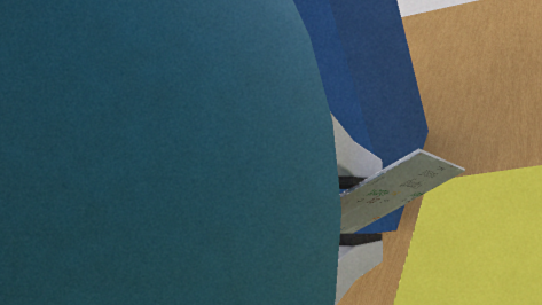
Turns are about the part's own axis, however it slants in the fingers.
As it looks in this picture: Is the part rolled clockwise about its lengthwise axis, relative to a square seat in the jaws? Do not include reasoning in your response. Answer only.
no

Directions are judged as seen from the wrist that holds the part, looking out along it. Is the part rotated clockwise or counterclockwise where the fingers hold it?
counterclockwise

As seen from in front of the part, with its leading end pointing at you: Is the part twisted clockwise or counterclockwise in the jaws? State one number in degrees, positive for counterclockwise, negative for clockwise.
-27.7

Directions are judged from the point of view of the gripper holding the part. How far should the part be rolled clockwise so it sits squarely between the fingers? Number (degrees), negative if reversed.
+27.7
